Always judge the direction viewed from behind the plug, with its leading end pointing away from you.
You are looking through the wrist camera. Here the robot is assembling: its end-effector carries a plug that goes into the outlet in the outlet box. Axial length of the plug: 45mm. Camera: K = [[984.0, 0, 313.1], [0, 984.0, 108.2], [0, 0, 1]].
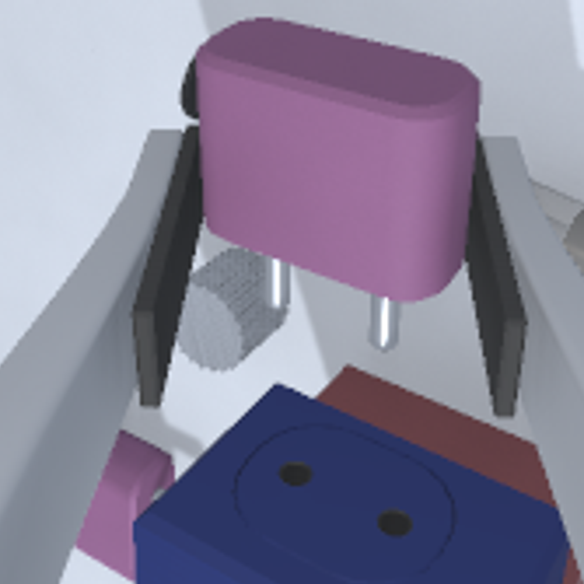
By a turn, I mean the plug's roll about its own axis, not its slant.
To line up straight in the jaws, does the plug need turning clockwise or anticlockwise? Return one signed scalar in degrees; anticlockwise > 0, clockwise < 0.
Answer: 29
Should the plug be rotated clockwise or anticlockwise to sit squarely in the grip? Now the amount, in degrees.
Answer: anticlockwise, 29 deg
